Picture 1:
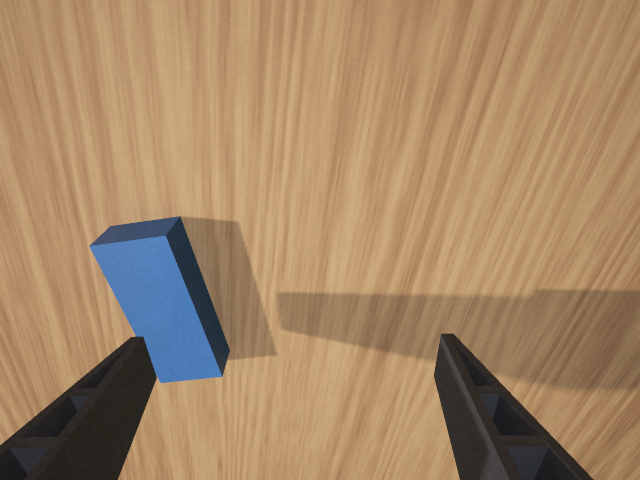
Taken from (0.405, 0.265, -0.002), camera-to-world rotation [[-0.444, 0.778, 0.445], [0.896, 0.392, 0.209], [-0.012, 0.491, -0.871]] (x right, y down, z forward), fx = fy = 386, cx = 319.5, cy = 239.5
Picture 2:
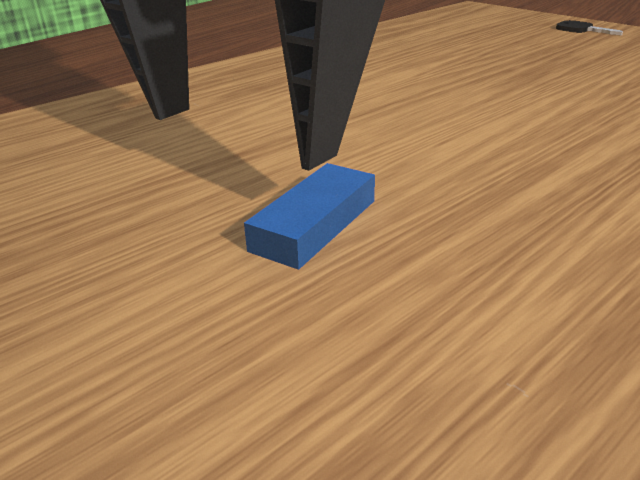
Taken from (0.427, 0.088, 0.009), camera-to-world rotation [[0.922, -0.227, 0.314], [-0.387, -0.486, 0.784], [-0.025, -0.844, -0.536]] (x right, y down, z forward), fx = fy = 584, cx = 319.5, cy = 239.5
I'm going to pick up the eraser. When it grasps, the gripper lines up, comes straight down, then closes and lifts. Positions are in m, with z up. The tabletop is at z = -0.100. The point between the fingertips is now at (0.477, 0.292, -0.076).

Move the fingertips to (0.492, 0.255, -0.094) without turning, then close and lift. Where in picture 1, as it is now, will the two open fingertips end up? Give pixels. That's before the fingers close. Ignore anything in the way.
(40, 303) and (290, 300)

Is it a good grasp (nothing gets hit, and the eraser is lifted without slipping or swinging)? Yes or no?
Yes

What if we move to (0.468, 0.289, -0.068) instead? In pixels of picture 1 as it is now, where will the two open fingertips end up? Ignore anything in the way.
(132, 354) and (455, 351)

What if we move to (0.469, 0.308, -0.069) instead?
(210, 377) and (515, 374)
